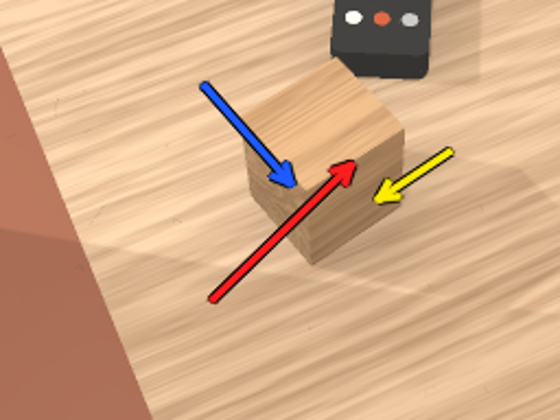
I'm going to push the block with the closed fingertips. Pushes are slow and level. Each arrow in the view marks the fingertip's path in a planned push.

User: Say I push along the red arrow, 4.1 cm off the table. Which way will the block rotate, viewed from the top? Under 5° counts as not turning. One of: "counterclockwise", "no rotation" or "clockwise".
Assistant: counterclockwise
